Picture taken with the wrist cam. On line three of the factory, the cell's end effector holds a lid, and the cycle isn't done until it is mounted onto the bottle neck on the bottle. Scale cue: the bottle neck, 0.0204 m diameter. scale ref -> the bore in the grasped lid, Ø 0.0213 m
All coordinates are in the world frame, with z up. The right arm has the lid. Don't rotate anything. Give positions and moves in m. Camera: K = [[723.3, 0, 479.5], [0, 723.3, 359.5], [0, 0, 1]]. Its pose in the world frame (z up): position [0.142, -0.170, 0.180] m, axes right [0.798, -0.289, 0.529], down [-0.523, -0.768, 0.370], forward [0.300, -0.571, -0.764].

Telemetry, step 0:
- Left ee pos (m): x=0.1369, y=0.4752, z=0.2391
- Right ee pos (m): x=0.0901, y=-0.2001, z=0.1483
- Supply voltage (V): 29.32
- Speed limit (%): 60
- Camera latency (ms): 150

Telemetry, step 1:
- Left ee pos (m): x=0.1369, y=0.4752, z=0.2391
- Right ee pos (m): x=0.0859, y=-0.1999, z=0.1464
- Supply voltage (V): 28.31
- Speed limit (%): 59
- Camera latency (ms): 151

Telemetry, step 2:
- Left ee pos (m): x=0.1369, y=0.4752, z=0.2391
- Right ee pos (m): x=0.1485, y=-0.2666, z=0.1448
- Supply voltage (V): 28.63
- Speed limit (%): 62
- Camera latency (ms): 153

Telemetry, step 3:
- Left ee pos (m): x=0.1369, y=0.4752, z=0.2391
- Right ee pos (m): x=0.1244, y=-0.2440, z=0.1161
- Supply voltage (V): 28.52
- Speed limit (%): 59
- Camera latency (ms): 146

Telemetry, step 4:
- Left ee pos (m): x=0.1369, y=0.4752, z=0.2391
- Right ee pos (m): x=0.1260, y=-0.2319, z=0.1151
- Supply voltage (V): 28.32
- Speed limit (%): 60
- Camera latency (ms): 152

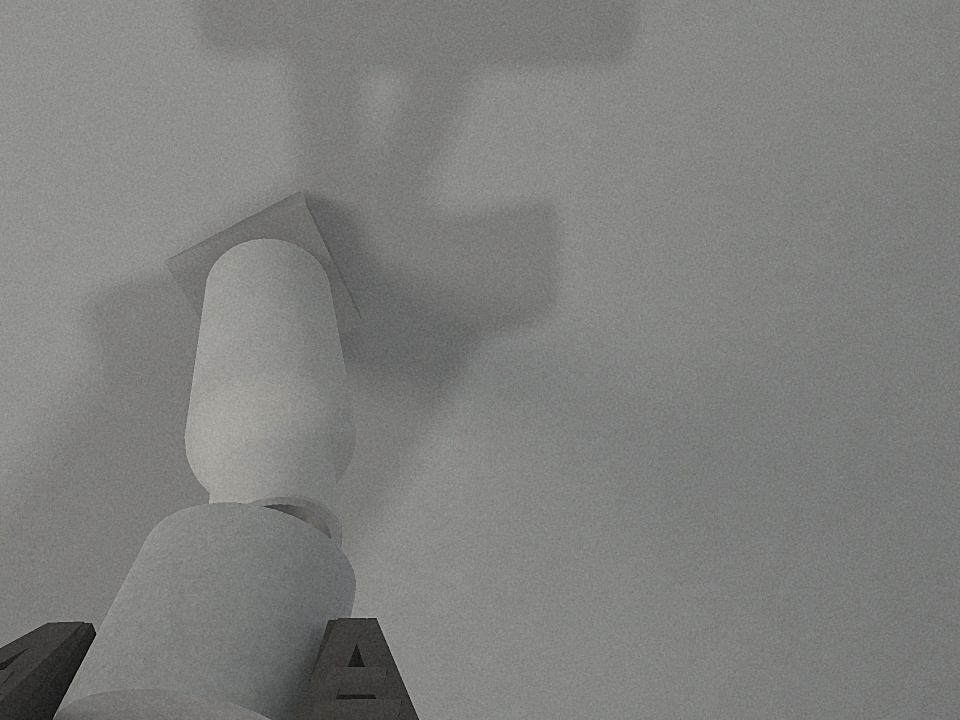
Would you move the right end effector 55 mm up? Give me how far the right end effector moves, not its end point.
x=0.0000, y=0.0000, z=0.0550
